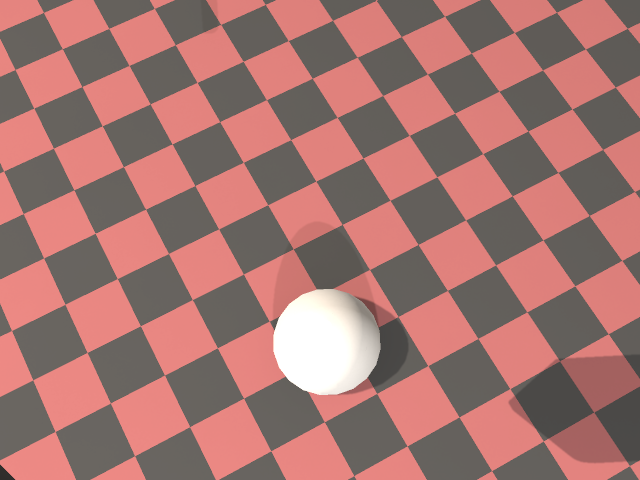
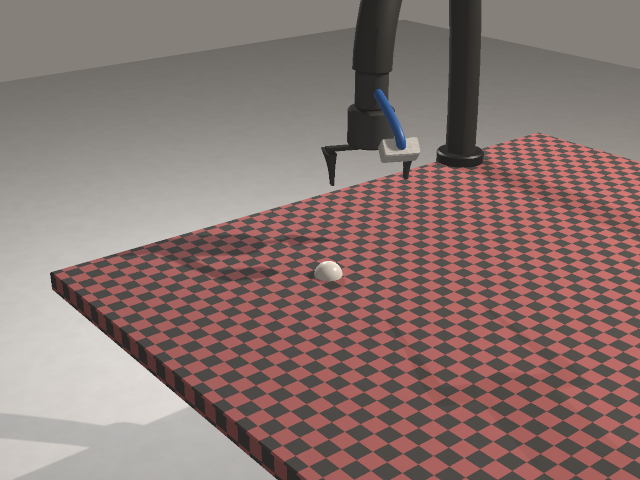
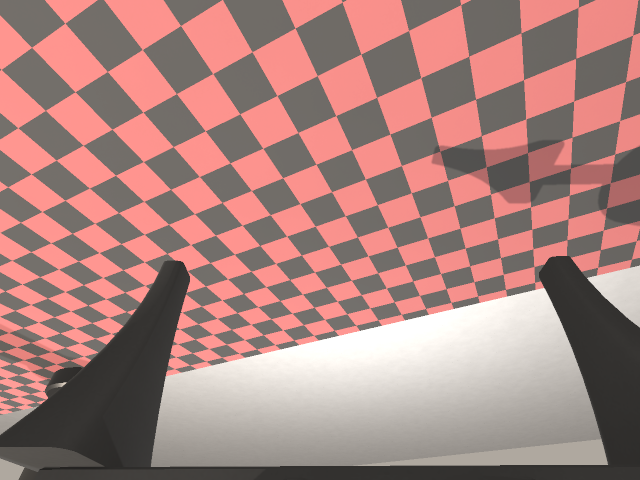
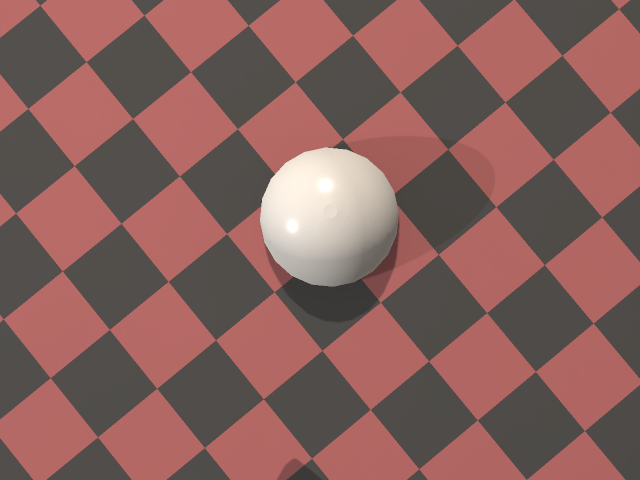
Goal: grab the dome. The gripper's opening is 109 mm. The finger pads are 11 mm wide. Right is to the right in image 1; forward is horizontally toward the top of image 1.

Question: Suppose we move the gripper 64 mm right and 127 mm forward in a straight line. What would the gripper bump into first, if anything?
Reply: Nothing
